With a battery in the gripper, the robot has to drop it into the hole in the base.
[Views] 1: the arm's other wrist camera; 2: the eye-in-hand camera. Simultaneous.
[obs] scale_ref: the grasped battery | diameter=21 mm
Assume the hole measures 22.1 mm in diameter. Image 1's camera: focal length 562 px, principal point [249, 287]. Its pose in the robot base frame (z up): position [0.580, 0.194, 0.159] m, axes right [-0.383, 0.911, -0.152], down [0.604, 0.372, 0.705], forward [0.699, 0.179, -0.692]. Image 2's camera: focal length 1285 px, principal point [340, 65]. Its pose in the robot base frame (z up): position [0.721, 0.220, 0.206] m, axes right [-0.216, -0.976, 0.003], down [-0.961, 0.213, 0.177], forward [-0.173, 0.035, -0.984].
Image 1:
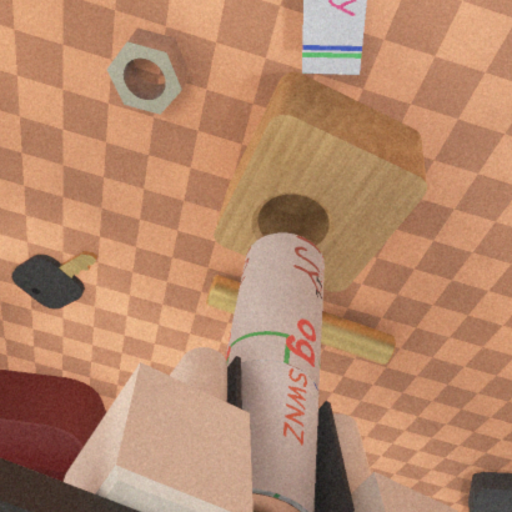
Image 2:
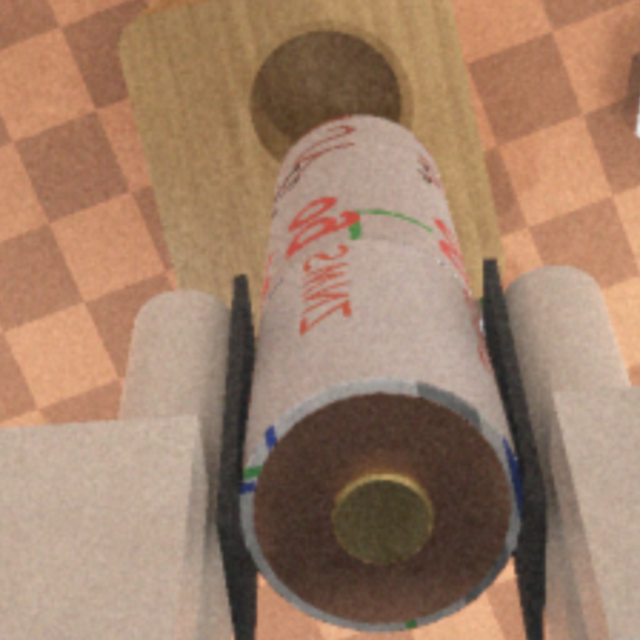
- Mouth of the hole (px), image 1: [292, 226]
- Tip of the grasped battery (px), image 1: [284, 263]
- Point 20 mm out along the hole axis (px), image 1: [285, 271]
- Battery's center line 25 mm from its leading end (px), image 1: [276, 332]
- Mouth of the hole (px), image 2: [325, 107]
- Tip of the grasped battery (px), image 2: [358, 194]
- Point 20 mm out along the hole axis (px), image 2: [324, 140]
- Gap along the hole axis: 24.6 mm
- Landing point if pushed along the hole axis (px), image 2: [355, 147]
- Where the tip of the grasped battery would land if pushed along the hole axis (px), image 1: [293, 207]
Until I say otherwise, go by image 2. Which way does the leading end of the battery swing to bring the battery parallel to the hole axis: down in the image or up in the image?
Down
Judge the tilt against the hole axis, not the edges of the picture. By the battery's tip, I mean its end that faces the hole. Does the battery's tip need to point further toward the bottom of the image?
Yes
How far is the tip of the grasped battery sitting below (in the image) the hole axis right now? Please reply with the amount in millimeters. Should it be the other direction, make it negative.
5.9
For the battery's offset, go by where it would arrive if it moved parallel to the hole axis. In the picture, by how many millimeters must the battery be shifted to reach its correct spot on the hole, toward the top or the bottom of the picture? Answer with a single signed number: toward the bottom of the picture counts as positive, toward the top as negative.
-5.9 mm
